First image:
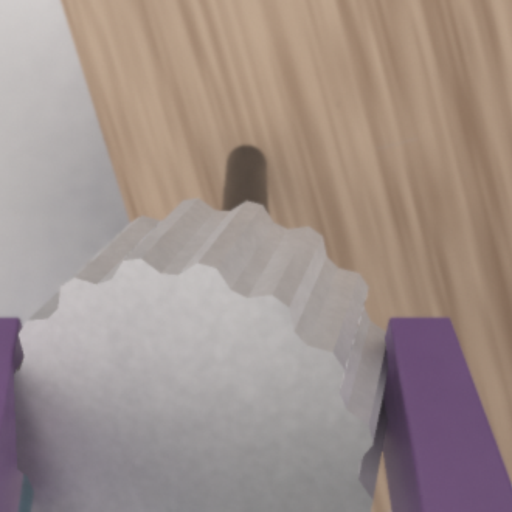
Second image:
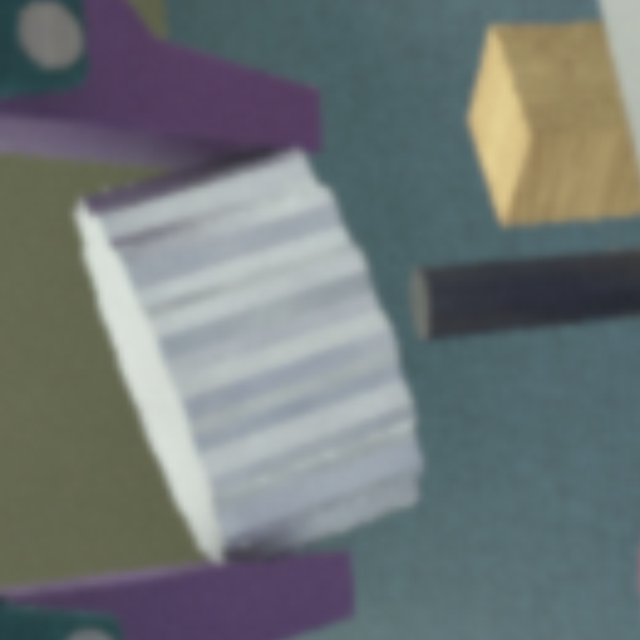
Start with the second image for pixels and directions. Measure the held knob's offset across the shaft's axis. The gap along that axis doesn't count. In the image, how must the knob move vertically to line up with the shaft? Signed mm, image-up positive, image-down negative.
+1.1 mm
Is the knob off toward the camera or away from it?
toward
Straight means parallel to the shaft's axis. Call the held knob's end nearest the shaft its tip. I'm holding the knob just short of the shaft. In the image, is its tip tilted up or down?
Up
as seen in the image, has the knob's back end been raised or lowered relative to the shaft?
it's been lowered.
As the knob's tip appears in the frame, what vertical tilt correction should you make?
Tip tilted down
